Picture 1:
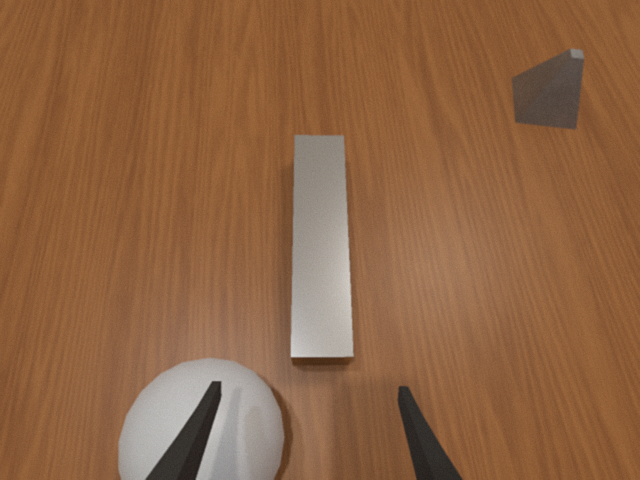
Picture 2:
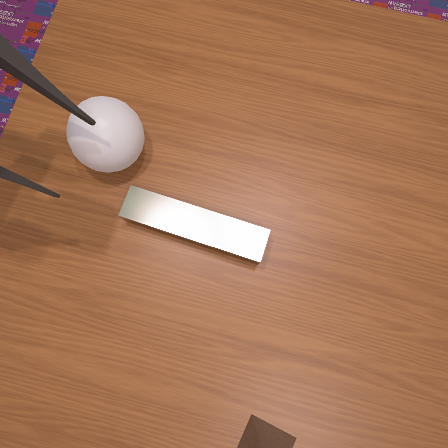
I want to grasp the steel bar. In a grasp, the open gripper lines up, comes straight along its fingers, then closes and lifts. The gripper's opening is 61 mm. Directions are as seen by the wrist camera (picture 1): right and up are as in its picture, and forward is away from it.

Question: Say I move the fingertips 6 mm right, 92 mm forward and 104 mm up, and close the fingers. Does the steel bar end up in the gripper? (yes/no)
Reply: no

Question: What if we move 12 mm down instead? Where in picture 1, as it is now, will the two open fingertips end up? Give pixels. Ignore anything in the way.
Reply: [221, 423] and [398, 428]

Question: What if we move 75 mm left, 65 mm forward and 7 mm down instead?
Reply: [99, 356] and [222, 359]

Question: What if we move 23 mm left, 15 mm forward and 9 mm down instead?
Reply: [171, 398] and [331, 402]

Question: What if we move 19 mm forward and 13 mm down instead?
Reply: [232, 404] and [389, 408]

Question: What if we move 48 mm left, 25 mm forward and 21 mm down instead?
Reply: [116, 419] and [268, 423]

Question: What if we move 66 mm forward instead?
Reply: [251, 342] and [374, 346]

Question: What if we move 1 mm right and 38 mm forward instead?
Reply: [244, 357] and [385, 361]

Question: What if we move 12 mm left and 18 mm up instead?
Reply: [186, 335] and [363, 340]
